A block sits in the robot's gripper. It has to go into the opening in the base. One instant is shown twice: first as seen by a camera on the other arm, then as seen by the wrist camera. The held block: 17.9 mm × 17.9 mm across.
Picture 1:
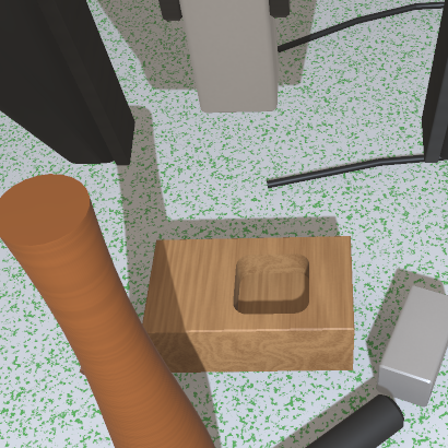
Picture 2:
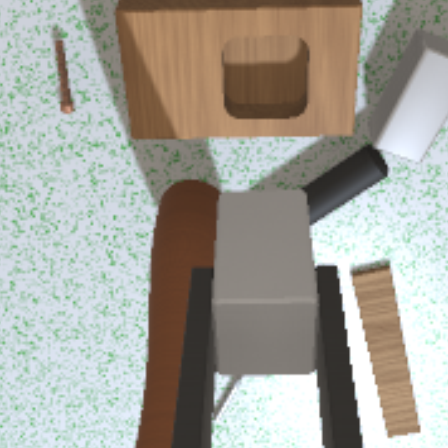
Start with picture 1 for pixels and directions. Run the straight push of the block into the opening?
Yes. It's lined up and straight, so guide it straight in.

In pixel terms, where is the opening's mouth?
(271, 283)

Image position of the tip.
(240, 89)

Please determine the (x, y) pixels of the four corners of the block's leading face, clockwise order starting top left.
(209, 68), (276, 66), (274, 111), (203, 113)

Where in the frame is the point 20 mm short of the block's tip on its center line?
(230, 10)

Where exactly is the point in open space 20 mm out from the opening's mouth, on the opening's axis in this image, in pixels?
(266, 243)

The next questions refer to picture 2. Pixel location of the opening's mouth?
(265, 78)

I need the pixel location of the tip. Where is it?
(262, 226)

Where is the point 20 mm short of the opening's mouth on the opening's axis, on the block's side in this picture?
(266, 108)

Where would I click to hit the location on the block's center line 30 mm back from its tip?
(265, 321)

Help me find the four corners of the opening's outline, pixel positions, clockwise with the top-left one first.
(220, 37), (309, 34), (307, 117), (224, 119)

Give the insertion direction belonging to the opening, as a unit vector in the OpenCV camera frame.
[0.01, -0.62, 0.78]

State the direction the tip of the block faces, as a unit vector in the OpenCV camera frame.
[0.01, -0.62, 0.78]

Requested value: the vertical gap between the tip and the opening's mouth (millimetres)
76.6 mm

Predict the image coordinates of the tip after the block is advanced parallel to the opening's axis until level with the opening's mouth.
(261, 78)

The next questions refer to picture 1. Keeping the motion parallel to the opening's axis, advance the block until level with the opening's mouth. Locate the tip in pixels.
(268, 283)
